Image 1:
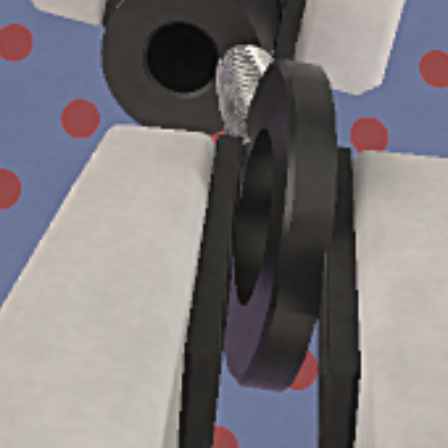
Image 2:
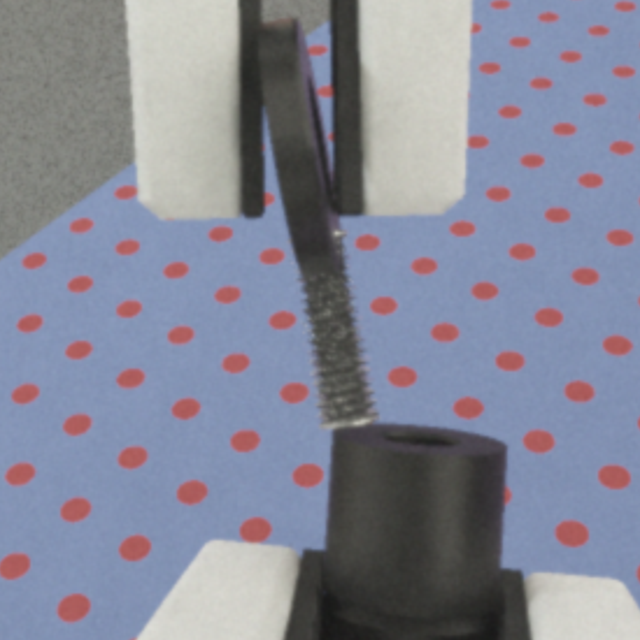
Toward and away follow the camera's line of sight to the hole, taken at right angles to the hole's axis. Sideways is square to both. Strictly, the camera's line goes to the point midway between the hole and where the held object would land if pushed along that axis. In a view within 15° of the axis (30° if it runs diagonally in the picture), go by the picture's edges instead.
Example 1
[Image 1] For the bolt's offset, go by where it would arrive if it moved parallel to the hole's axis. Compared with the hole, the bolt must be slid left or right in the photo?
Left
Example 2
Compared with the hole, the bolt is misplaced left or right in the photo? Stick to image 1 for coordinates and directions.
Right
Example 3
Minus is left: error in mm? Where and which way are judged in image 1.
4.1 mm
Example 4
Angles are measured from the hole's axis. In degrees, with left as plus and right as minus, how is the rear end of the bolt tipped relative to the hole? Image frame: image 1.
-14°
